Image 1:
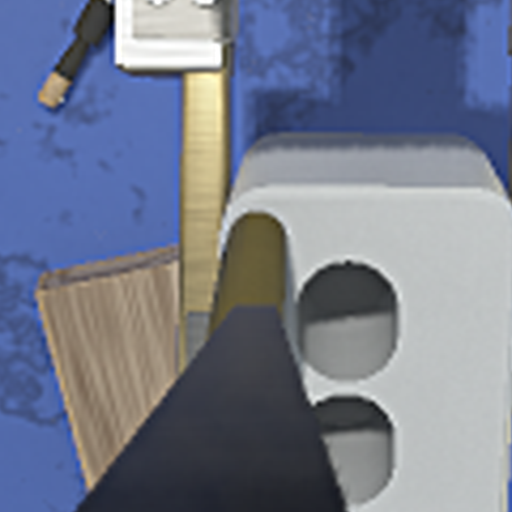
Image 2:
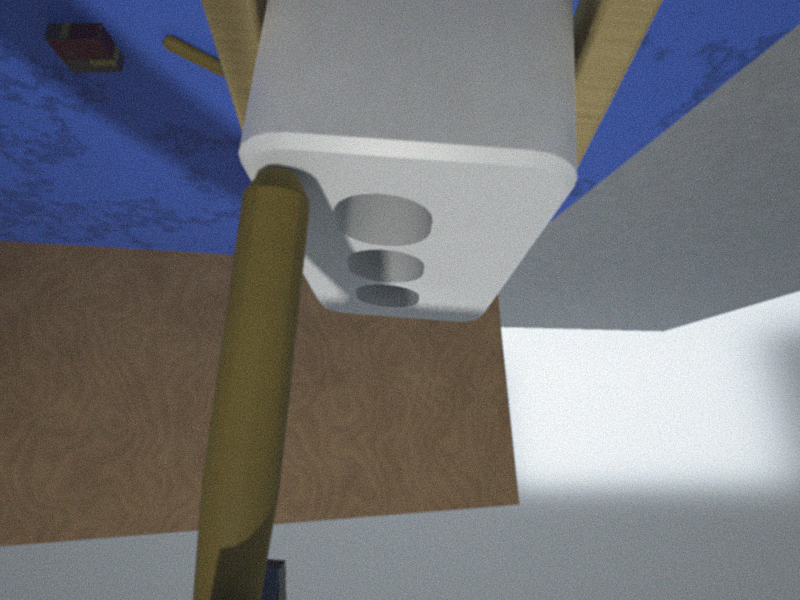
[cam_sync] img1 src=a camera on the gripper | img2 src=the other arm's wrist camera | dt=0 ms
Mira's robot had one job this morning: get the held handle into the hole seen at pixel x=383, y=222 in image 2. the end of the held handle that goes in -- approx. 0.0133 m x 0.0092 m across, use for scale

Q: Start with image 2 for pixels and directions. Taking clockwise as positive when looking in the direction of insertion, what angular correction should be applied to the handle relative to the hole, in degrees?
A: -19°
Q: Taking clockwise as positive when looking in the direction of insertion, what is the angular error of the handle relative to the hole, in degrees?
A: 19°
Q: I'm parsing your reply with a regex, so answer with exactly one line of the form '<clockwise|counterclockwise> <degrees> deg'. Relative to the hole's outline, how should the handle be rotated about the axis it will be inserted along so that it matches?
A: counterclockwise 19 deg
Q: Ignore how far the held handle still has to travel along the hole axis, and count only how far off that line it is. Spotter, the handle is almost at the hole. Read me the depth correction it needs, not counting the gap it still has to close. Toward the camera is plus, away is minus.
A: -11 mm
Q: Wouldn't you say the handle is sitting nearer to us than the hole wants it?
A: Yes
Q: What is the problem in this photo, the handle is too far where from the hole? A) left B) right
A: A
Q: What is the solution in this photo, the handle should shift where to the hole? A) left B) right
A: B
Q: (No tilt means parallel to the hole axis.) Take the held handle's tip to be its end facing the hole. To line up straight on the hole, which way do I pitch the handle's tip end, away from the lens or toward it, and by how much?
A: Away from the lens, 3°
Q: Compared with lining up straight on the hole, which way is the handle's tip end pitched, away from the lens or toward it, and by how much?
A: Toward the lens, 3°
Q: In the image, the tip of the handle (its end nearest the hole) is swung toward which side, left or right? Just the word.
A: left
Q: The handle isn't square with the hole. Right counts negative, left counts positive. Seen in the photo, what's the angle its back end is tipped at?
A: -2°
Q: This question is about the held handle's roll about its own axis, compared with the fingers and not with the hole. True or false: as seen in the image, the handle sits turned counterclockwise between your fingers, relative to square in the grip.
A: False
